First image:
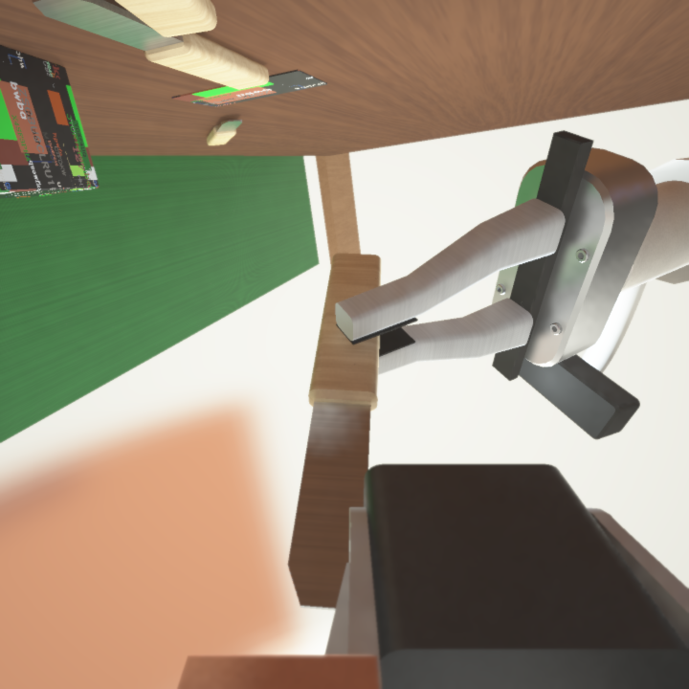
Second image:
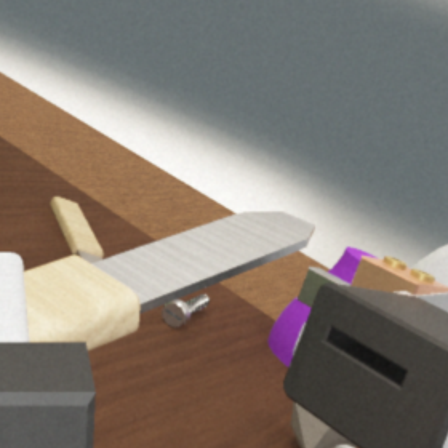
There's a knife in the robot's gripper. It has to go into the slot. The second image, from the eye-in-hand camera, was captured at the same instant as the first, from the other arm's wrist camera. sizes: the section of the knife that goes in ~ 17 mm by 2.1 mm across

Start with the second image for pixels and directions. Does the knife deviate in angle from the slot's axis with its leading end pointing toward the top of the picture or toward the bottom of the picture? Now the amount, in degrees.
up, 21.6°
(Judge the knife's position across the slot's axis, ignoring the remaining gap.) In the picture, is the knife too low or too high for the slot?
It's too high in the picture.
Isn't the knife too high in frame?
Yes
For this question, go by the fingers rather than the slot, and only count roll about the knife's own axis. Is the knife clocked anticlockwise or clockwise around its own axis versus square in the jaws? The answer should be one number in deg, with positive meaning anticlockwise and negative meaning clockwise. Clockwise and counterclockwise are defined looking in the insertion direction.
1.0
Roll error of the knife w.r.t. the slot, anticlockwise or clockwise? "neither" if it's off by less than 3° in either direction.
neither
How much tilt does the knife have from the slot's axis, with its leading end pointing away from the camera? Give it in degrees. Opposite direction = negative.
-2.7
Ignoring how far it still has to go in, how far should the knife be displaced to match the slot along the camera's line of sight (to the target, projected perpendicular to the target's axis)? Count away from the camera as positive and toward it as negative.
-16.2 mm
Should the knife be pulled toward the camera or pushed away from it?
pulled
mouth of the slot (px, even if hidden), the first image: (445, 541)
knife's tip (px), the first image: (322, 608)
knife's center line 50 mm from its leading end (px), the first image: (340, 421)
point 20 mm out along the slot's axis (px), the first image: (428, 477)
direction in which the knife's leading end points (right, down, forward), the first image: [-0.07, 0.66, -0.75]
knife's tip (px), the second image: (298, 219)
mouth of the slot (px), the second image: (363, 355)
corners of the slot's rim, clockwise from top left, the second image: (330, 326), (405, 371), (399, 386), (324, 341)
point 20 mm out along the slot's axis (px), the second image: (303, 350)
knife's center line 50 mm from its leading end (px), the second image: (133, 280)
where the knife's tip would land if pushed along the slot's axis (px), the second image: (307, 221)
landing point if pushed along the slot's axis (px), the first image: (321, 622)
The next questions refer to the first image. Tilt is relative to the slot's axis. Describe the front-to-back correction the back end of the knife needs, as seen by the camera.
Leaning away from the camera
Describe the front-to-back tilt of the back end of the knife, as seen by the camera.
Leaning toward the camera
